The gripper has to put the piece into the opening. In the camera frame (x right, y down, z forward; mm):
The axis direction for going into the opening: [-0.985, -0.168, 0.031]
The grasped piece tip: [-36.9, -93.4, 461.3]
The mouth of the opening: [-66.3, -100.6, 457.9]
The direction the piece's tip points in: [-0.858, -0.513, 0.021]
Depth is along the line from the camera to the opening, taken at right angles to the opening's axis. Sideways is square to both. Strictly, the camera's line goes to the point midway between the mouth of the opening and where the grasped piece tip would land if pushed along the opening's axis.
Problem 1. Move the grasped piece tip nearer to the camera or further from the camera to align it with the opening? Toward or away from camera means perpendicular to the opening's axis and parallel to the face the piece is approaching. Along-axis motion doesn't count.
nearer

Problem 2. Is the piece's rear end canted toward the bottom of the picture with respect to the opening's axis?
yes

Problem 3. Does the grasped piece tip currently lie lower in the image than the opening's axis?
yes
